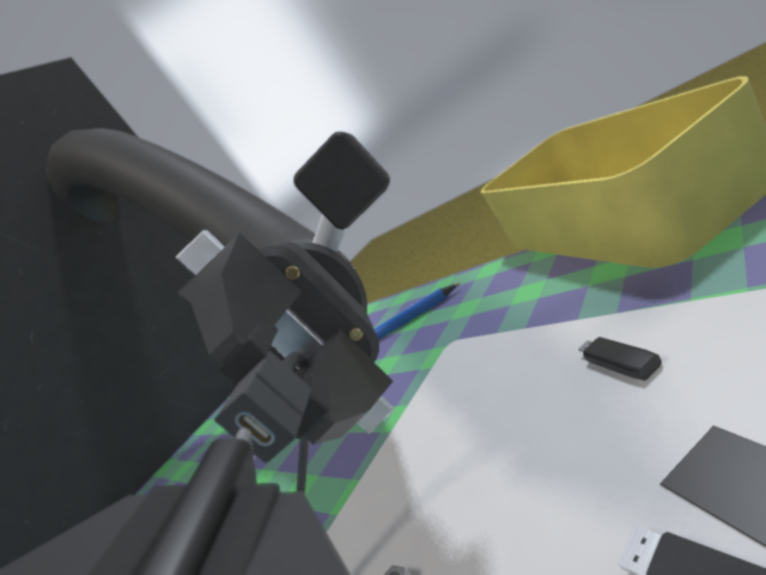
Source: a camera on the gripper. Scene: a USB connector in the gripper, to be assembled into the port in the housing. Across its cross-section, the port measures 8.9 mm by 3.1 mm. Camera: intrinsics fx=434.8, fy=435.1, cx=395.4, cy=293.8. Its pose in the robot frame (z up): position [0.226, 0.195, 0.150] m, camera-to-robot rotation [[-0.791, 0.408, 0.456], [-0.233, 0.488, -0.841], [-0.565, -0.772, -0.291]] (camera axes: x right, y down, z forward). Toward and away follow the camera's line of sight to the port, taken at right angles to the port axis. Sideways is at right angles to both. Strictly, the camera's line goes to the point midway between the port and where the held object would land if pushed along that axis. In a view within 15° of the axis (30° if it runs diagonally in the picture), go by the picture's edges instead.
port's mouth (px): [254, 429]
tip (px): [246, 445]
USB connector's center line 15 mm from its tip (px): [220, 503]
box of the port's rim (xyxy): [237, 414, 271, 443]
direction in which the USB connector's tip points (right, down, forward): [-0.03, -0.31, 0.95]
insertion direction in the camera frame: [-0.03, -0.27, 0.96]
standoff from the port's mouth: 8 mm
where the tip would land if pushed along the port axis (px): [257, 423]
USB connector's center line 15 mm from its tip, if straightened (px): [219, 499]
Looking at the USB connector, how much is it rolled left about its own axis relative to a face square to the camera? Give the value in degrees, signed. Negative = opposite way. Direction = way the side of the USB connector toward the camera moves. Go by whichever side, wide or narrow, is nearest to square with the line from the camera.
+27
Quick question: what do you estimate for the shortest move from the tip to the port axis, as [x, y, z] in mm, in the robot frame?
[1.4, 0.6, -0.8]
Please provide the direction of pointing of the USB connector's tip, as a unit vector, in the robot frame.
[0.33, -0.94, -0.02]
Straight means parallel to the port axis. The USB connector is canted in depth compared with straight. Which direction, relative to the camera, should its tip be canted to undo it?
Away from the camera
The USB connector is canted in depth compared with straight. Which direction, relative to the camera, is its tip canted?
Toward the camera
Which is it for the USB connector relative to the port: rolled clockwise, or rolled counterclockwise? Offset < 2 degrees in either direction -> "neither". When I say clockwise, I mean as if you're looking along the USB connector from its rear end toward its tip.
clockwise
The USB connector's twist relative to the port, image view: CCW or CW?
CW
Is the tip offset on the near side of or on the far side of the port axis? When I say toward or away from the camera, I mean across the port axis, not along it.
near side
